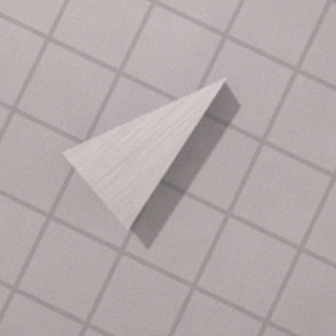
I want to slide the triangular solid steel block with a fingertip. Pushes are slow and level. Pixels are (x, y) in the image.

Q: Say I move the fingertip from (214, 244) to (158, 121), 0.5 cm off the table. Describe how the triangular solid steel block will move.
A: It slides, and turns counterclockwise by about 25° (seen from above).
